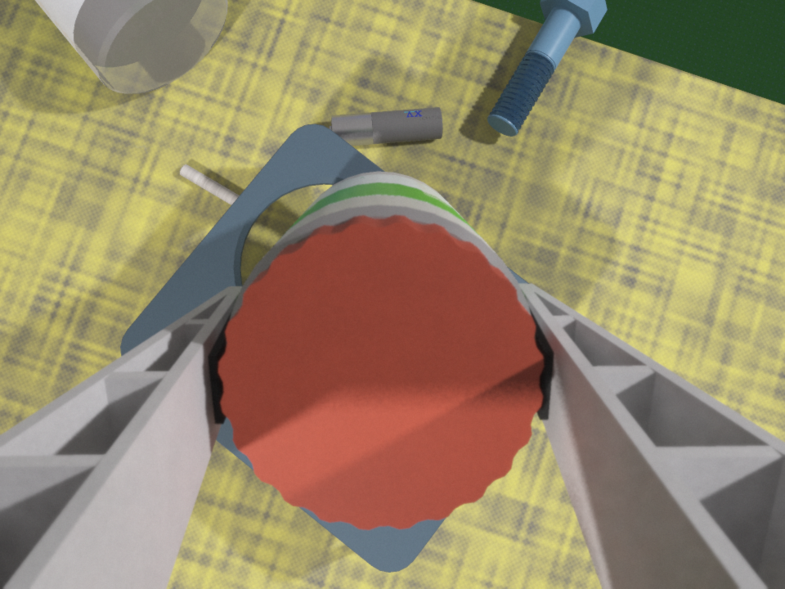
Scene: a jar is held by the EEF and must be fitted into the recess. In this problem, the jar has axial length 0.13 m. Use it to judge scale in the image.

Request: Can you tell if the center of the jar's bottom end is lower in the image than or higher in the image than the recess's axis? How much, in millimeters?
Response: 0 mm
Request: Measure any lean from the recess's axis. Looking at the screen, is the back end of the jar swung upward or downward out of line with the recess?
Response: downward
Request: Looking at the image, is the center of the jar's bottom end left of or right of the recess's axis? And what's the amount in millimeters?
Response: 21 mm right
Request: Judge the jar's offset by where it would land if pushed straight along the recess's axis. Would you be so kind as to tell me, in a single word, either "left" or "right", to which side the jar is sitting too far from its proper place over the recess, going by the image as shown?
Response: right
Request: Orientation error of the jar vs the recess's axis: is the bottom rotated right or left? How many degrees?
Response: 1° right
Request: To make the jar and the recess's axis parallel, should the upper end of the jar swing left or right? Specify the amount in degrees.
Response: 1° right
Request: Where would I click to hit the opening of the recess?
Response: [324, 265]
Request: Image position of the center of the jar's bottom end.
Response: [380, 259]
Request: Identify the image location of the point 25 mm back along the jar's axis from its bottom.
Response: [380, 273]
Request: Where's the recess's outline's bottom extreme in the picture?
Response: [323, 350]
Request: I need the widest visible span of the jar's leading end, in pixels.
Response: 164
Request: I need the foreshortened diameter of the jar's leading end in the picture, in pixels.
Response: 160
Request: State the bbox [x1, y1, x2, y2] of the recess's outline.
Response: [239, 181, 409, 350]
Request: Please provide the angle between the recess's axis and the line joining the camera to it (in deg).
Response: 9
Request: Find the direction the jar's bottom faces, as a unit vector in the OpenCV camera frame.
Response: [-0.02, -0.23, 0.97]
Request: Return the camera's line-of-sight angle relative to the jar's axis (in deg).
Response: 10
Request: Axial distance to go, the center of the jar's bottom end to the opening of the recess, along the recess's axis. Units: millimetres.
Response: Unclear when looking along the axis: about 0 to 23 mm. A side view would help.
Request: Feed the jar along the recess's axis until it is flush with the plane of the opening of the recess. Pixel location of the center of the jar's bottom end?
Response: [380, 264]
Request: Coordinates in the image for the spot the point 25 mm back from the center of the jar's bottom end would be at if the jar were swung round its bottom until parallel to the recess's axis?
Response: [381, 247]
